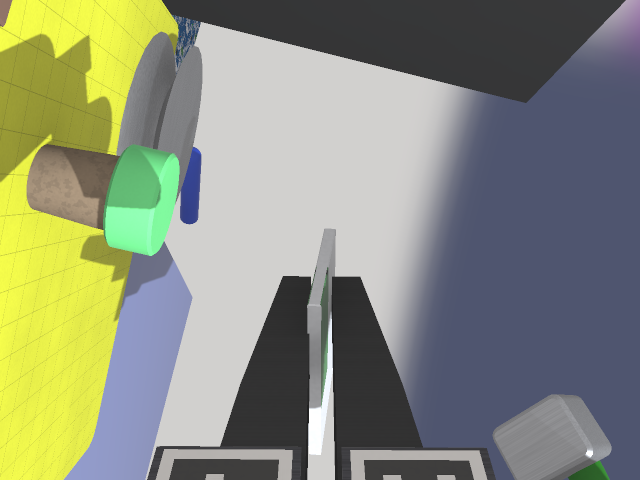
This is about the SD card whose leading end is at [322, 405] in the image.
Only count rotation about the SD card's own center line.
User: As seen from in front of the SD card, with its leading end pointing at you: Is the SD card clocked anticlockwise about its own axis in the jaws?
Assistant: yes
